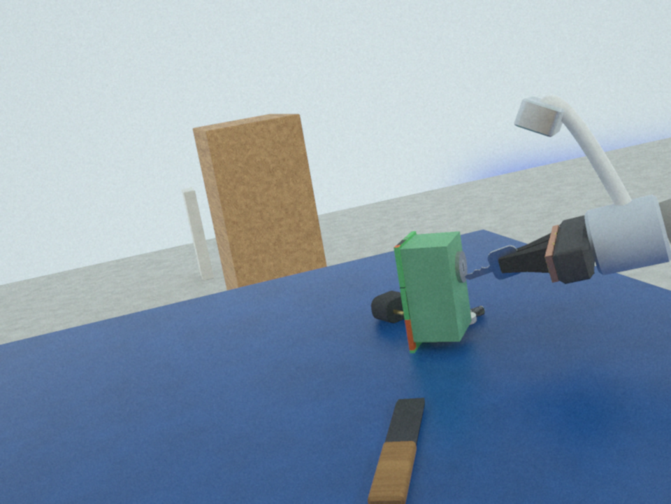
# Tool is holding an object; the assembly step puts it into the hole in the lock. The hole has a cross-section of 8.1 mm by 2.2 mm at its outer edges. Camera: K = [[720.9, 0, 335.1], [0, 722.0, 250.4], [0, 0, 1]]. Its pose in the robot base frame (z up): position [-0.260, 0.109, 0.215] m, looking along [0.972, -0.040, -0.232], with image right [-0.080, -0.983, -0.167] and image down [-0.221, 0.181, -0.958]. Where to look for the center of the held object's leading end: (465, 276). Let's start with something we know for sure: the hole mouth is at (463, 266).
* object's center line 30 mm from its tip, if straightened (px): (497, 275)
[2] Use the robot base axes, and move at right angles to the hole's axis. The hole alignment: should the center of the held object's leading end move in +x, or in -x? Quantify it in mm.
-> Unclear from this view: probably between 4.0 mm -x and 8.0 mm +x. I'd look again from closer, or from another side.
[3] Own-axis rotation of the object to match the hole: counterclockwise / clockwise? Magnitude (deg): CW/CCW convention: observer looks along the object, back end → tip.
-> Unclear from this view: probably between 31° clockwise and 24° counterclockwise. I'd look again from closer, or from another side.
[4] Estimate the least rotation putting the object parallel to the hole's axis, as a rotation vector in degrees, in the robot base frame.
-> [14, -7, -8]
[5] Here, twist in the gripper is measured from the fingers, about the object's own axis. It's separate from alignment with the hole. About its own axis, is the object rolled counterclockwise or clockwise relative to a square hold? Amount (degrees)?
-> Unclear from this view: probably between 28° clockwise and 28° counterclockwise. I'd look again from closer, or from another side.
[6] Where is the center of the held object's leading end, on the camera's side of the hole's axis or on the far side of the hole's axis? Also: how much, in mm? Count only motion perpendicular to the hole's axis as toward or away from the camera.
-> Unclear from this view: probably between 4.0 mm to the camera's side and 12.0 mm to the far side. I'd look again from closer, or from another side.
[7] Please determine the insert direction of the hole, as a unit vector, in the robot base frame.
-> [0.46, 0.89, 0.00]
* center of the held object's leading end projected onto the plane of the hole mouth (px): (464, 276)
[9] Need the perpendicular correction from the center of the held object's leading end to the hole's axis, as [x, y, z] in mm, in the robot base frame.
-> [-0.2, 0.1, 10.0]
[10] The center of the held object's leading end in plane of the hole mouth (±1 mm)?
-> yes
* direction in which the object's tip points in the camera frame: [-0.88, 0.35, 0.33]
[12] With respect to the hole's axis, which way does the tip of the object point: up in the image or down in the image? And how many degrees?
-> down, 17°
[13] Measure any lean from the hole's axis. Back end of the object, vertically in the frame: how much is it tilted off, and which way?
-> 17°, up
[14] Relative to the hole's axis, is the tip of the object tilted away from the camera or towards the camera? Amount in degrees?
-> Hard to tell from this view: somewhere between 27° towards and 2° away. A closer look or another angle would help.
